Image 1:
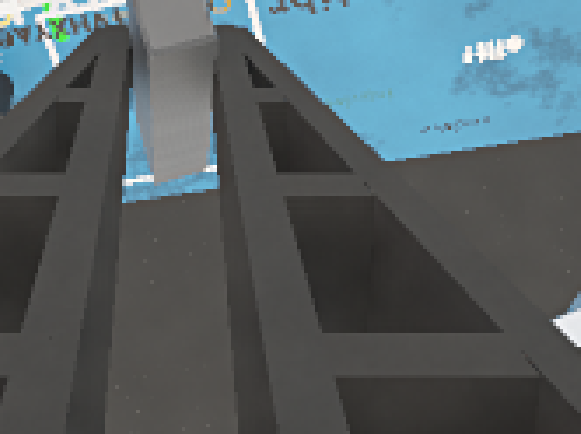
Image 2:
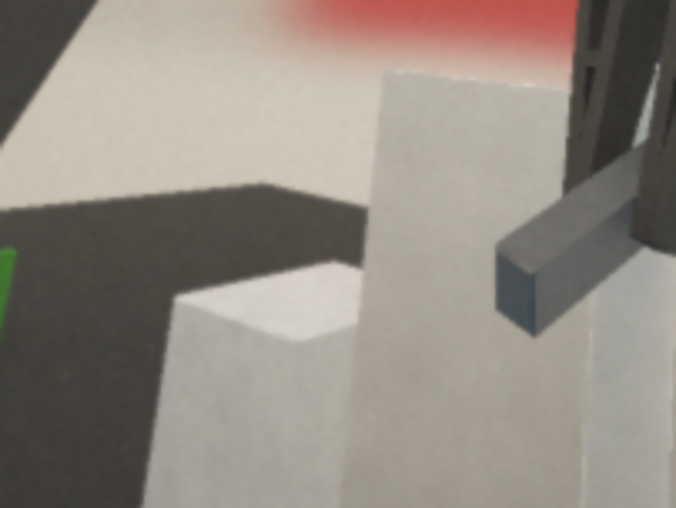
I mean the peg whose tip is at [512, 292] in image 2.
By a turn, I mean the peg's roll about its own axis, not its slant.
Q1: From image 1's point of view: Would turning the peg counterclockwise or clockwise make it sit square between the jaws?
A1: Clockwise

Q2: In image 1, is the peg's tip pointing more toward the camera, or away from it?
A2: Away

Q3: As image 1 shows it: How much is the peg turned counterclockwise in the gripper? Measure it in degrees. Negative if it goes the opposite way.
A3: 16

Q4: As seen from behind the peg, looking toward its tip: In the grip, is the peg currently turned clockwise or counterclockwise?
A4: Counterclockwise

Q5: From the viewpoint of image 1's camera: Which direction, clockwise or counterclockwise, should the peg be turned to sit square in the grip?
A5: Clockwise
